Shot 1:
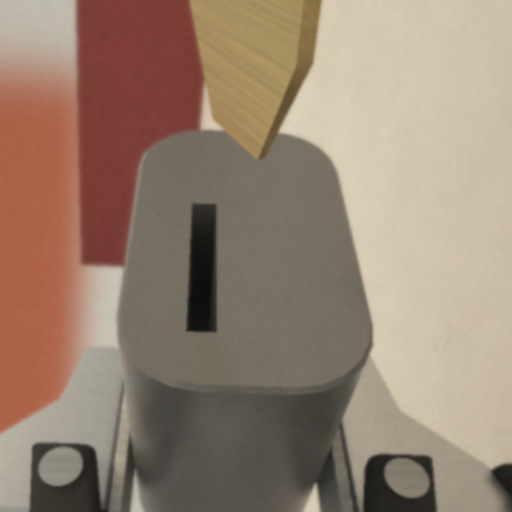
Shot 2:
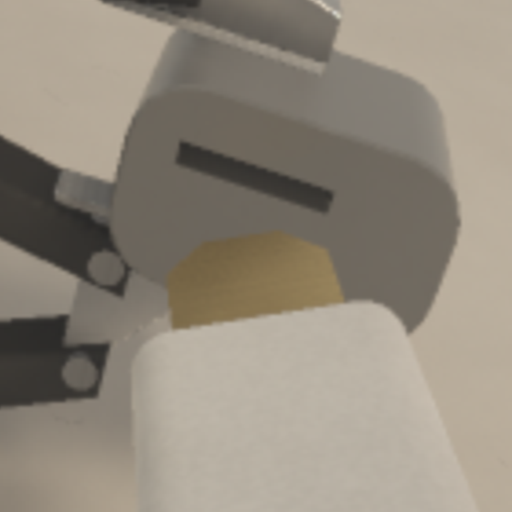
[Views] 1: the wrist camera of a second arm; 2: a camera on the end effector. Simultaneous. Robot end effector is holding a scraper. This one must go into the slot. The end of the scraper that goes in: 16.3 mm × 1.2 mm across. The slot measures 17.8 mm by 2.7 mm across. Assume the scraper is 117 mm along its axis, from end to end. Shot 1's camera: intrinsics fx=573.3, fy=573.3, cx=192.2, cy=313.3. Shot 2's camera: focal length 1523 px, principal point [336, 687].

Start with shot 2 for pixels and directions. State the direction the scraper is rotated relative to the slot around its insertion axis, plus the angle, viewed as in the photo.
counterclockwise, 25°
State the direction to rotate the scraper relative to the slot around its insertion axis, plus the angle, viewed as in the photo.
clockwise, 25°
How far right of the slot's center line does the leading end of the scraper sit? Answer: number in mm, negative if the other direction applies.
0
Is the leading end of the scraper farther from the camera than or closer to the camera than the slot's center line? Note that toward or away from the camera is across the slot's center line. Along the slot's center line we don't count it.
farther
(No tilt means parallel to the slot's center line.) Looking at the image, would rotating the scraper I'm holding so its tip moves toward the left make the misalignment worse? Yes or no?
Yes
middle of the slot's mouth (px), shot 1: [203, 261]
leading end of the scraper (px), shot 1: [237, 137]
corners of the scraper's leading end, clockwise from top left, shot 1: [212, 119], [219, 118], [264, 158], [257, 159]
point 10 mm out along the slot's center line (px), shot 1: [206, 176]
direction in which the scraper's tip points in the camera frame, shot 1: [0.00, 0.75, 0.66]
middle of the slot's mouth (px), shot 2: [254, 178]
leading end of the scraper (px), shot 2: [240, 239]
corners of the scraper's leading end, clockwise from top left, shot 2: [202, 242], [278, 230], [279, 235], [203, 247]
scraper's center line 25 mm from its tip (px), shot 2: [262, 337]
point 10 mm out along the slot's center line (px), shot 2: [249, 206]
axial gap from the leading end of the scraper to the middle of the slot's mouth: 14 mm
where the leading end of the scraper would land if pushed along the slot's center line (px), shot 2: [248, 197]
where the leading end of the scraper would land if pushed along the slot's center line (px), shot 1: [226, 262]
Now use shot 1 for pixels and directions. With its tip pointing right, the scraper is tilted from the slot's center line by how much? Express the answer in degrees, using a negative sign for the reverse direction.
1
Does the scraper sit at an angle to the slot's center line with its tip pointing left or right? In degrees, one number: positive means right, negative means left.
1
